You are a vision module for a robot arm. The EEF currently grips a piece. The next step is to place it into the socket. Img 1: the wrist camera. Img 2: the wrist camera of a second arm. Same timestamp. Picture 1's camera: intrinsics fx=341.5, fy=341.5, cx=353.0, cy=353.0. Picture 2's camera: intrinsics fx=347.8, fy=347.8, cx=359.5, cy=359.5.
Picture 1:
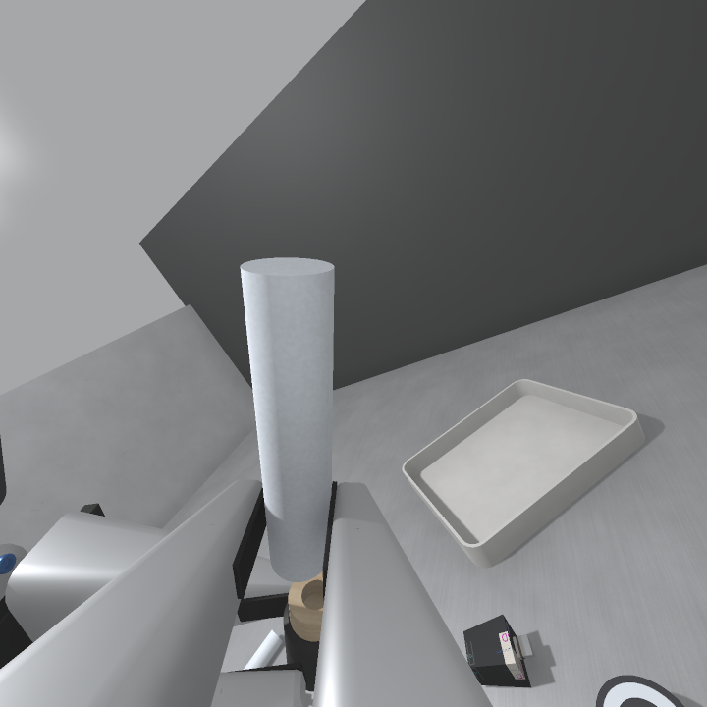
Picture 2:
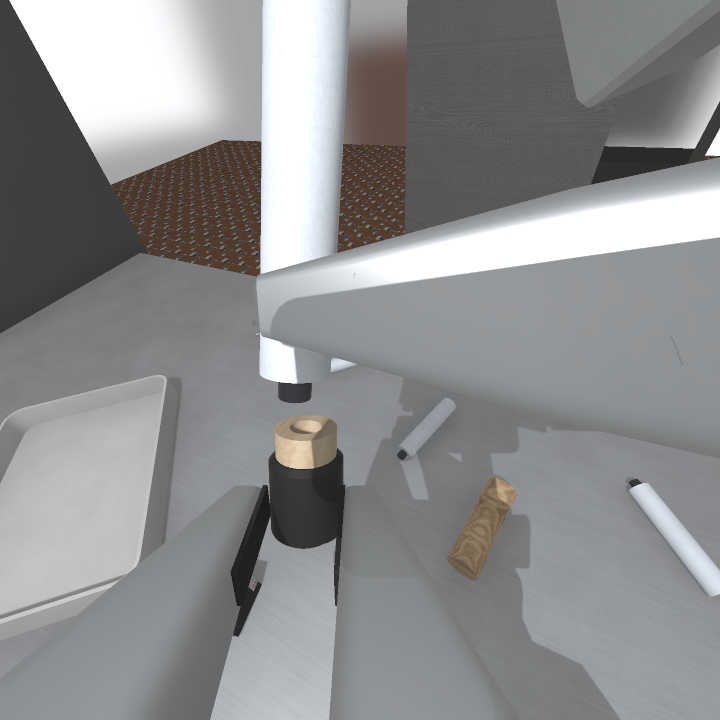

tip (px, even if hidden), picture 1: (301, 565)
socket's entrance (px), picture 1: (316, 594)
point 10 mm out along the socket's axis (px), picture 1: (315, 564)
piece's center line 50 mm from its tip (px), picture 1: (293, 373)
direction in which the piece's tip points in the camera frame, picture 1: [-0.04, 0.90, 0.42]
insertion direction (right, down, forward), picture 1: [-0.02, 0.92, 0.38]
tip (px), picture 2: (294, 397)
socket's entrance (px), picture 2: (306, 426)
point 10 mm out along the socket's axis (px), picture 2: (305, 380)
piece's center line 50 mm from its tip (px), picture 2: (304, 106)
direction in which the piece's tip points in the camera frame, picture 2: [-0.07, 0.97, 0.22]
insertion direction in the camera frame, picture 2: [-0.02, 0.97, 0.23]
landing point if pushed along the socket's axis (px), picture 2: (295, 433)
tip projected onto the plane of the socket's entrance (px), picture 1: (302, 587)

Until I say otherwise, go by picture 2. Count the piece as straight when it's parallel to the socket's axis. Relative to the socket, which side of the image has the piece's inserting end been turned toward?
Left

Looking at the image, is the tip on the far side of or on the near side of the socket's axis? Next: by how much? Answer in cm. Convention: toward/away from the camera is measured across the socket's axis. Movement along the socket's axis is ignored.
near side, 0.3 cm

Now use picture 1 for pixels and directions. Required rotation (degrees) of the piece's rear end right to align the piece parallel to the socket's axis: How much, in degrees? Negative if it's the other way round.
0
